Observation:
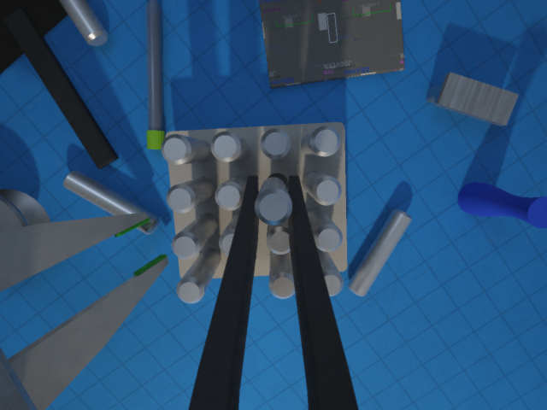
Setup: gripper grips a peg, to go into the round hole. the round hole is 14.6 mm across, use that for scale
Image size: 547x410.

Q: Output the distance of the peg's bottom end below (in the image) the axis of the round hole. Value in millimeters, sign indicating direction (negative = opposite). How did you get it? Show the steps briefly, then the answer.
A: Tip at (273, 189), round hole at (277, 184)
Gap along the axis ≈ 18.7 mm
Pushed straight in, it lands at (273, 186)
Its miss has a component of 1.8 px down in the image
Scale that way ≈ 1.55 px/mm
Offset = 1.8 / 1.55 = 1.2 mm
Final answer: +1.2

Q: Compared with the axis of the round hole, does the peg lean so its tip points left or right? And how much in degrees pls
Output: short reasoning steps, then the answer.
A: Tip at (273, 189)
50 mm back along its center line: (273, 201)
If it were straight, that would be at (273, 201)
The difference has a component of 0.0 px right
At about 2.34 px/mm, that's 0.0 / 2.34 = 0.0 mm
Its back end leans asin(0.0 / 50) = 0° that way
Final answer: 0 degrees

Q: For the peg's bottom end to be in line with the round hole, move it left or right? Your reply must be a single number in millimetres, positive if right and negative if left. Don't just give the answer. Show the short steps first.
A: Tip at (273, 189), round hole at (277, 184)
Gap along the axis ≈ 18.7 mm
Pushed straight in, it lands at (273, 186)
Its miss has a component of 3.5 px left
Scale that way ≈ 1.55 px/mm
Offset = 3.5 / 1.55 = 2.3 mm
Final answer: +2.3
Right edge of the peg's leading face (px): (282, 189)
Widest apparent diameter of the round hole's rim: 23 px
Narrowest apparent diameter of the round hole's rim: 22 px
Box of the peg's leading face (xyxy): [264, 180, 282, 197]
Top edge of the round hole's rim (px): (277, 172)
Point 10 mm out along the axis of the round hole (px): (277, 185)
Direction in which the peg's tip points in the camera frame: [0.00, -0.15, 0.99]
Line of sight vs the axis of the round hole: 5 degrees
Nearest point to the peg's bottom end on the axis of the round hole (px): (277, 187)
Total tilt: 0 degrees
